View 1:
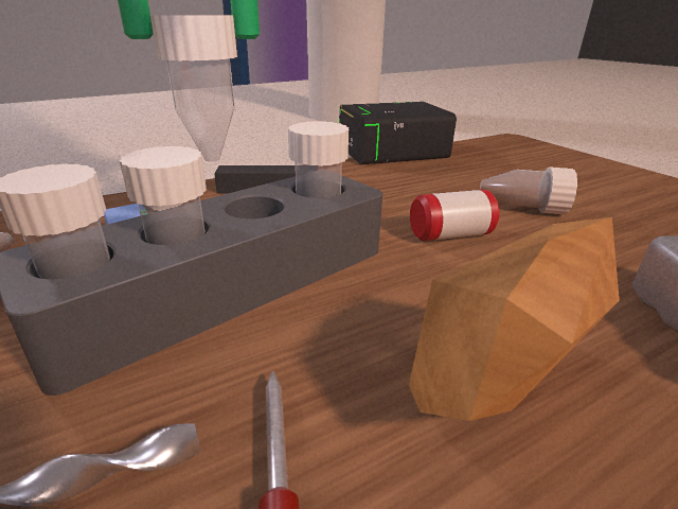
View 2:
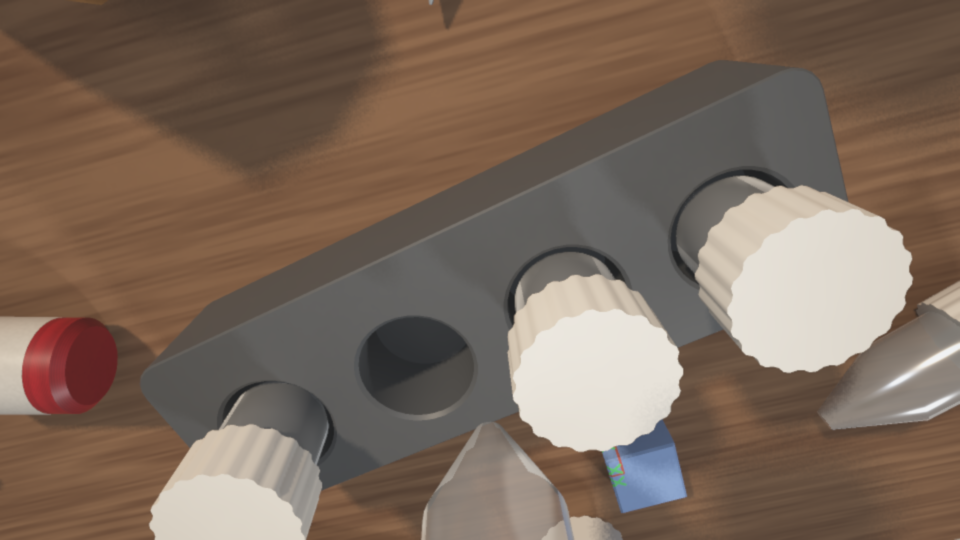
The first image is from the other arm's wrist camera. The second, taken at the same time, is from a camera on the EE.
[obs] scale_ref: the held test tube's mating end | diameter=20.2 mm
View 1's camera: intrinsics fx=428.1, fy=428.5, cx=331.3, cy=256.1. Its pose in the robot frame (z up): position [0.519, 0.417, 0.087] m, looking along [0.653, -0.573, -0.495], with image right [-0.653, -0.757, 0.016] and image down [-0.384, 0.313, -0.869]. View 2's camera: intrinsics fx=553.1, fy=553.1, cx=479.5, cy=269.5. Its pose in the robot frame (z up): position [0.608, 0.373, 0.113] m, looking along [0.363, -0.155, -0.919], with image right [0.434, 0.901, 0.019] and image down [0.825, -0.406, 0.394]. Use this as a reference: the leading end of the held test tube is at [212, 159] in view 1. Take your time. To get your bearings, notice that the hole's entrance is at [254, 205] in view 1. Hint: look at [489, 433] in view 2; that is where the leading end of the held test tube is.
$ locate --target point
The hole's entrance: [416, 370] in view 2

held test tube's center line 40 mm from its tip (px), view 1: [195, 37]
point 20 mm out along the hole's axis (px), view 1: [250, 156]
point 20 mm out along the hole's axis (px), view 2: [405, 437]
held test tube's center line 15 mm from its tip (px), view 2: [494, 504]
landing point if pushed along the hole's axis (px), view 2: [486, 368]
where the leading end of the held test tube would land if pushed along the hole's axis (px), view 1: [218, 209]
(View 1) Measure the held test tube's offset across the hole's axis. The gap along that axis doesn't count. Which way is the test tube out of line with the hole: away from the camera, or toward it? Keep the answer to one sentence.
It is out of line toward the camera.
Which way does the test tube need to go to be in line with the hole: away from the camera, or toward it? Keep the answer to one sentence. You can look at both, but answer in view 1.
It needs to go away from the camera.
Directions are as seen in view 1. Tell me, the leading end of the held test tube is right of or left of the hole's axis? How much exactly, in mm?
left, 14 mm
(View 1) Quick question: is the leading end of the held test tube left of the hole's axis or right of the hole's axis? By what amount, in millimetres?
left, 14 mm
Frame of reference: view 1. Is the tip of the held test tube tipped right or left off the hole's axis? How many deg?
right, 1°
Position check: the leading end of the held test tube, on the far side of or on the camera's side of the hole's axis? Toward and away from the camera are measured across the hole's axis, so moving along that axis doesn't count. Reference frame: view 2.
camera's side
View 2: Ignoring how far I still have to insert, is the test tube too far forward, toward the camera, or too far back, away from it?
It's too far forward.
